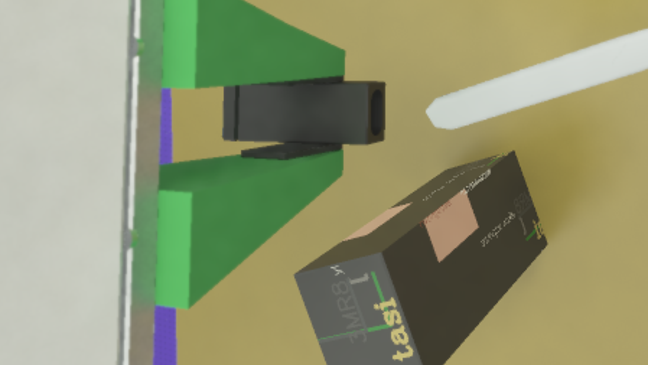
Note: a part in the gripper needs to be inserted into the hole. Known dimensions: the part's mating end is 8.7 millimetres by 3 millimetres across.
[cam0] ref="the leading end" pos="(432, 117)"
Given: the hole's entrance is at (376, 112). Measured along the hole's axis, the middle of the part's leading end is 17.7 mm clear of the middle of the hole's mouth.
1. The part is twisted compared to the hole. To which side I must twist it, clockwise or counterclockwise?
Clockwise

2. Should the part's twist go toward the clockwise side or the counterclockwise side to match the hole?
clockwise

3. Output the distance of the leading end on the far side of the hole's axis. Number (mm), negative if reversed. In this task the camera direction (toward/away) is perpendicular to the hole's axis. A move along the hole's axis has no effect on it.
-5

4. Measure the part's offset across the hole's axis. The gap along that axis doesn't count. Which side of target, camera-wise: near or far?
Near.

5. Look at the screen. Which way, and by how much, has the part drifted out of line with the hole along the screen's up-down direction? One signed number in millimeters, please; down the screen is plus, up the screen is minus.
+1 mm

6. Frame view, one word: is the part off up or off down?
down

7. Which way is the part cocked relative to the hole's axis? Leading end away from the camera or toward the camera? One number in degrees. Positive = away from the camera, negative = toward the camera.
18
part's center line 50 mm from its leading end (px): (604, 62)
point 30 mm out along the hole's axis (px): (488, 114)
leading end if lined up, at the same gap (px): (441, 113)
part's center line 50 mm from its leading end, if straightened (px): (634, 122)
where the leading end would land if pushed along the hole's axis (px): (365, 116)
